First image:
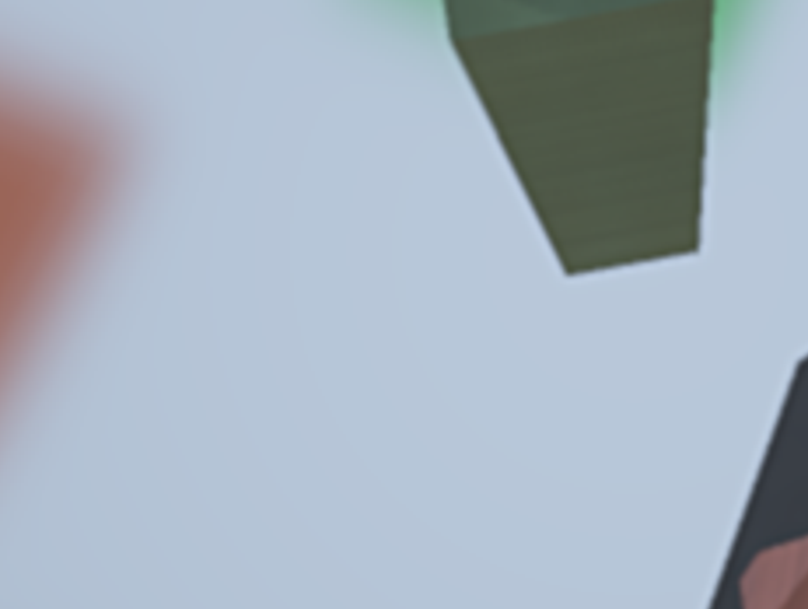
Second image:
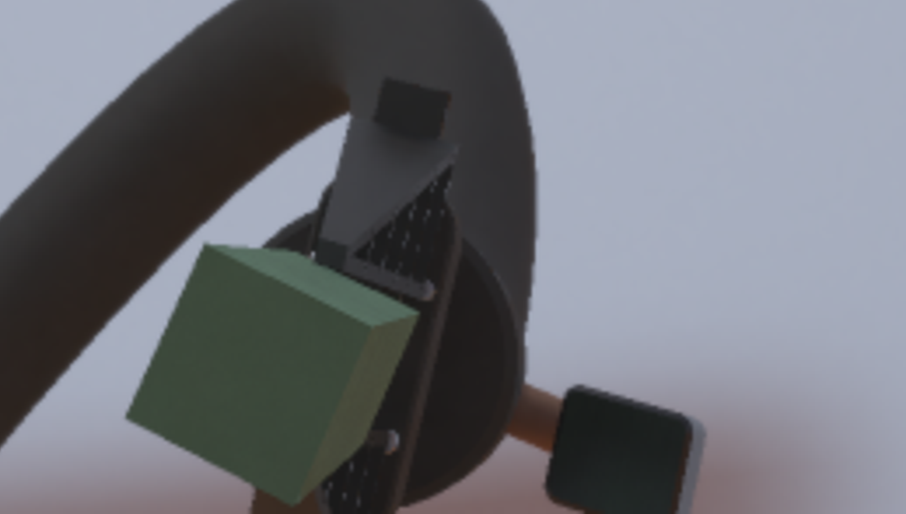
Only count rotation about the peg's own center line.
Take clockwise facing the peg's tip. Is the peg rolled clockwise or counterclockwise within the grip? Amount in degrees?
clockwise, 10.2°

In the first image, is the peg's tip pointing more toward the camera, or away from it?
away

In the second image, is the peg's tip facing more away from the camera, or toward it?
toward

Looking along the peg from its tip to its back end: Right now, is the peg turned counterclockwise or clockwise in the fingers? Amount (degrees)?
clockwise, 10.2°

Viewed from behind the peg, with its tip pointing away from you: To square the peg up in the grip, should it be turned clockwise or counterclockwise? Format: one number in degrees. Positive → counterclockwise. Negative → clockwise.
-10.2
